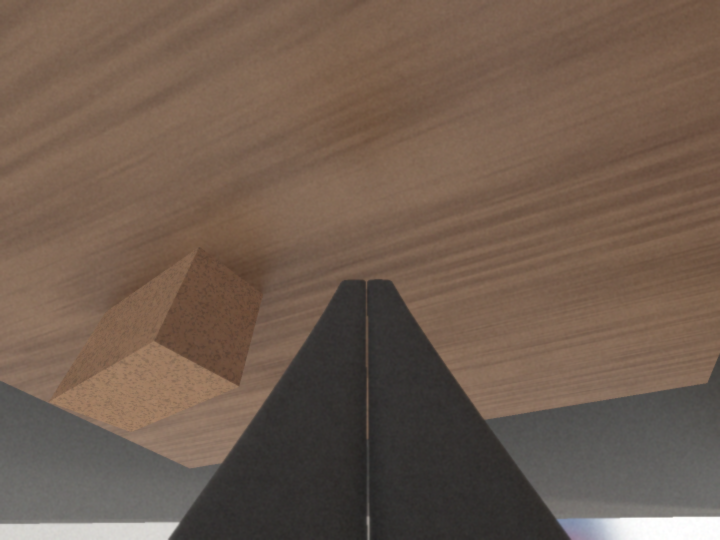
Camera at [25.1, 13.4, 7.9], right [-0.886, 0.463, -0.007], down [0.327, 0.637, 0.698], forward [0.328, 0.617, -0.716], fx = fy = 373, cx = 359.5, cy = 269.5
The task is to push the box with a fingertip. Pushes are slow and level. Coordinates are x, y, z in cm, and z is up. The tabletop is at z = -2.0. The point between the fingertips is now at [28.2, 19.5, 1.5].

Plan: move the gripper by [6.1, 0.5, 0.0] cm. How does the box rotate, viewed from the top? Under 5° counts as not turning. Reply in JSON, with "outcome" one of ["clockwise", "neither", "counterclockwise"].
{"outcome": "neither"}

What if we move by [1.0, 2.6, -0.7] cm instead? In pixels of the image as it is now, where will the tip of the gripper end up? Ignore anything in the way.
[375, 330]

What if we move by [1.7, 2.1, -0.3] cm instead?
[348, 340]
